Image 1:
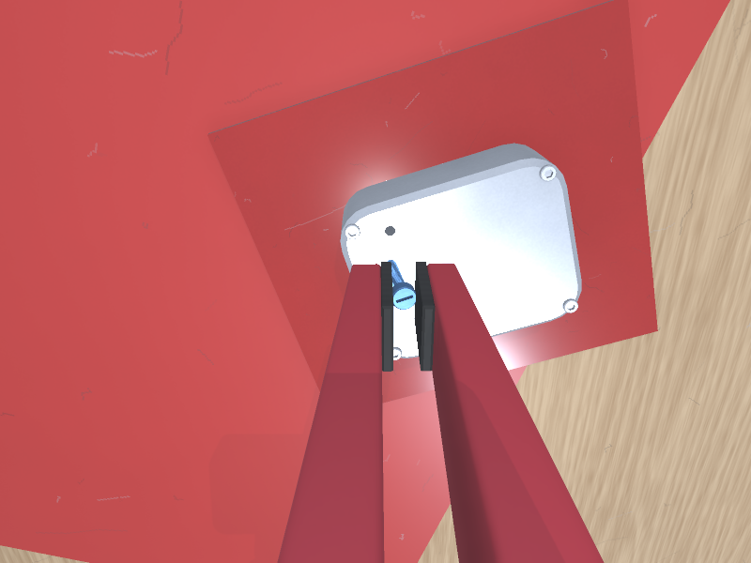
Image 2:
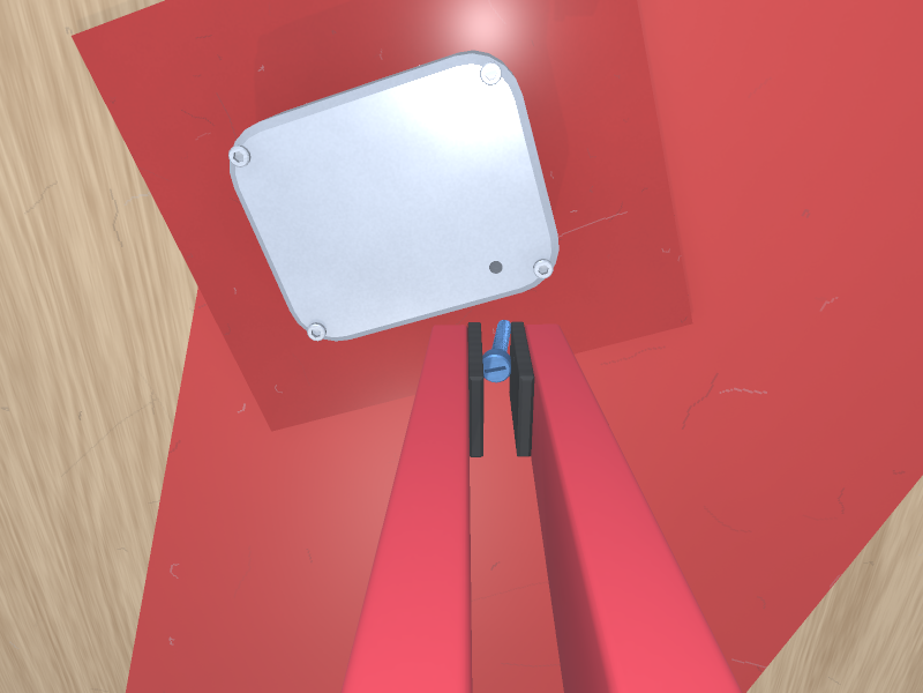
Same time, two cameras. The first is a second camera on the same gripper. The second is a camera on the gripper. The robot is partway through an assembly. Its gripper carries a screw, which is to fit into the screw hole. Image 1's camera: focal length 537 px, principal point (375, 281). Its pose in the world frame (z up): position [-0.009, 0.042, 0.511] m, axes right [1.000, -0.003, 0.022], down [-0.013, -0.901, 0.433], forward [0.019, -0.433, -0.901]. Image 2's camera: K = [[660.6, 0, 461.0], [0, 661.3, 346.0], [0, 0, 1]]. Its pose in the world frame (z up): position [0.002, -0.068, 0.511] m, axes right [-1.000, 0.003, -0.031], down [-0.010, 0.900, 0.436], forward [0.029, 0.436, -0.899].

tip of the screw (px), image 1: (390, 264)
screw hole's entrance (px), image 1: (390, 230)
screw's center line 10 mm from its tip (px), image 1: (397, 281)
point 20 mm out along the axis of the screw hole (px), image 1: (393, 256)
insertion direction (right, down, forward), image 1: [-0.02, -0.43, 0.90]
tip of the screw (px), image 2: (504, 325)
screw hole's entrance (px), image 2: (495, 267)
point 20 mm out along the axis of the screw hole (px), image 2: (497, 297)
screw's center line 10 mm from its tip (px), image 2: (499, 347)
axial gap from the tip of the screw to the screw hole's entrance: 3.02 cm
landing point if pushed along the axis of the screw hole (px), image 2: (501, 275)
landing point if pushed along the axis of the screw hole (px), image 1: (385, 224)
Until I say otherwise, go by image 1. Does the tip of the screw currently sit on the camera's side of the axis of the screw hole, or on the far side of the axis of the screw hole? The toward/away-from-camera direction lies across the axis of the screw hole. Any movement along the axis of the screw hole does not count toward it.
camera's side
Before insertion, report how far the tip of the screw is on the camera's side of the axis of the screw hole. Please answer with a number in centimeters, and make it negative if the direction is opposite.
0.23
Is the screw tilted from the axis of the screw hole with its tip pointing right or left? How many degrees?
7 degrees left
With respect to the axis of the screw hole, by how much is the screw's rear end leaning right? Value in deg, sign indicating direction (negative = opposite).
7
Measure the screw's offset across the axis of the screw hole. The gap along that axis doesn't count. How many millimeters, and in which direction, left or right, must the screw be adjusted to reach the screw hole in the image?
1.0 mm, right
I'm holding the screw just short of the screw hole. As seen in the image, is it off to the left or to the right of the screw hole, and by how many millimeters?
To the left, 1.0 mm
